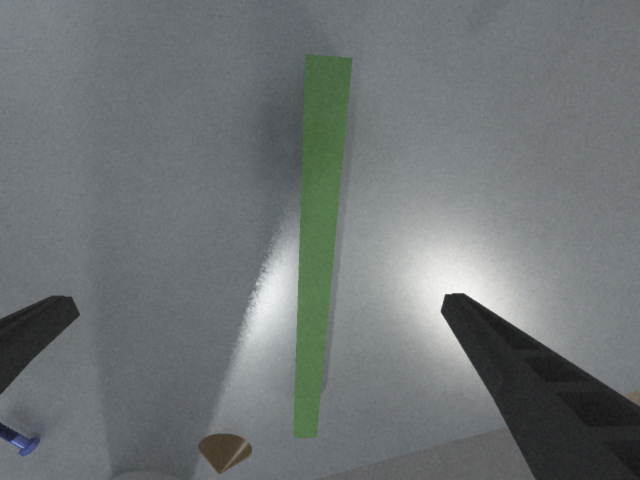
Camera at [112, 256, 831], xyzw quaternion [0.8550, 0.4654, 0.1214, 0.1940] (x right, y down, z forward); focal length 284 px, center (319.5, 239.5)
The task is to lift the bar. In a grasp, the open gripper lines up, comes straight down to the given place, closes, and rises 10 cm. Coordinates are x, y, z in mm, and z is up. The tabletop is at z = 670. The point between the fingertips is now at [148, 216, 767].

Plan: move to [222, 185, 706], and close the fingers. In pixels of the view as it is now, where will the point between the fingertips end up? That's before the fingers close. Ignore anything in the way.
[313, 342]

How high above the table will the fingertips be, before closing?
36 mm

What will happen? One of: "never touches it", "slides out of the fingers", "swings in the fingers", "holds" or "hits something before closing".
never touches it

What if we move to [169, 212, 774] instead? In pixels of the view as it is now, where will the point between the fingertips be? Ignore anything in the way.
[291, 372]

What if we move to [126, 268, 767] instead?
[395, 127]

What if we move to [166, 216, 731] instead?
[302, 276]

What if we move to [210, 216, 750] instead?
[360, 374]
